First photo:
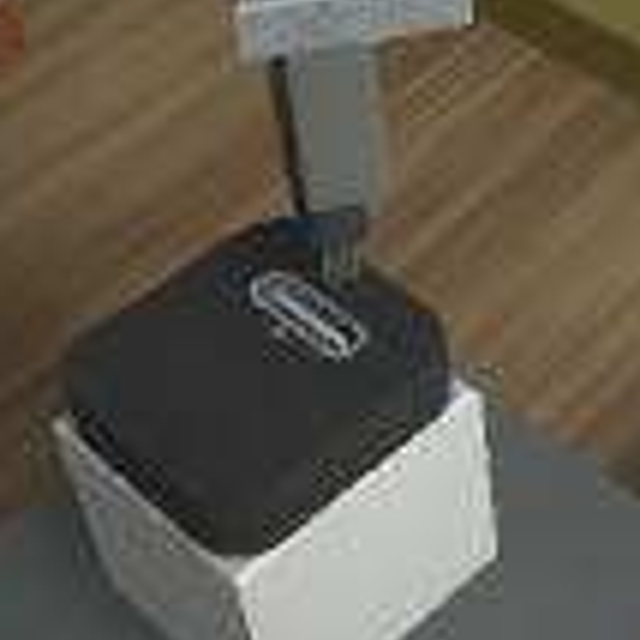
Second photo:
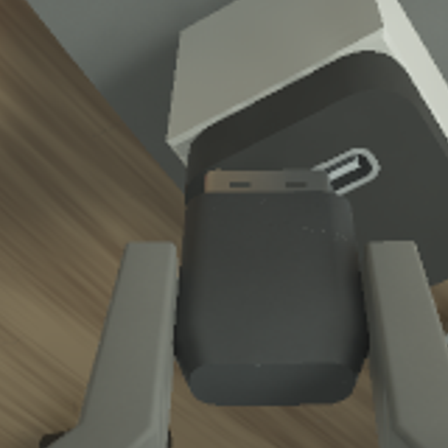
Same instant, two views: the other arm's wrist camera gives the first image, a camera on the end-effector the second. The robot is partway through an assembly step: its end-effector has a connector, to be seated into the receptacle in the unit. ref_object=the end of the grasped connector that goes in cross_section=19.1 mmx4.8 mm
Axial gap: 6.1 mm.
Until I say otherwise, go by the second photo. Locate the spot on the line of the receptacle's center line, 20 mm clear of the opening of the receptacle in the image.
(325, 270)
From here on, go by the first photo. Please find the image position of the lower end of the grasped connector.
(333, 238)
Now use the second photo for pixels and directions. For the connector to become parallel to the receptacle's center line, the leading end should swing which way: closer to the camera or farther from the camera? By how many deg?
Closer, 1 deg
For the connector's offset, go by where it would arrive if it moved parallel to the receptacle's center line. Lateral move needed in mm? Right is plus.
7.7 mm
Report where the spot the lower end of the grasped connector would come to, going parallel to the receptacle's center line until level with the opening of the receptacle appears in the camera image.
(266, 158)
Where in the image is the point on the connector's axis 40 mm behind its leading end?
(272, 381)
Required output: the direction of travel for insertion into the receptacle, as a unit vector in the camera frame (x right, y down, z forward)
[-0.01, -0.44, 0.90]
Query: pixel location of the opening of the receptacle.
(316, 186)
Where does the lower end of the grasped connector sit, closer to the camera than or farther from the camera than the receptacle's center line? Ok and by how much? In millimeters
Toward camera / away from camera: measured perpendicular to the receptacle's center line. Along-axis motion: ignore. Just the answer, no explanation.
Closer, 6.5 mm
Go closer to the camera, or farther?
Farther.
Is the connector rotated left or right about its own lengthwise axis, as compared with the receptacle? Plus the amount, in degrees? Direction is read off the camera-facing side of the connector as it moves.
Right, 32 deg
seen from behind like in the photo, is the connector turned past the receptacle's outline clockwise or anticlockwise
clockwise
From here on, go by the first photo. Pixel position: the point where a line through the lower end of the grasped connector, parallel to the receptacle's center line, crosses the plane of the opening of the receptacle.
(338, 267)
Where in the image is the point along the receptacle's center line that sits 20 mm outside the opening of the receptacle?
(287, 214)
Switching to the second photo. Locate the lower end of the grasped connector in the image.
(267, 181)
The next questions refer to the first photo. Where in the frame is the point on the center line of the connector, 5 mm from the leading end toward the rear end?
(329, 213)
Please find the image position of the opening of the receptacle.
(307, 313)
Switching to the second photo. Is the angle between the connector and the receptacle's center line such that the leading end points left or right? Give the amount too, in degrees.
0 deg
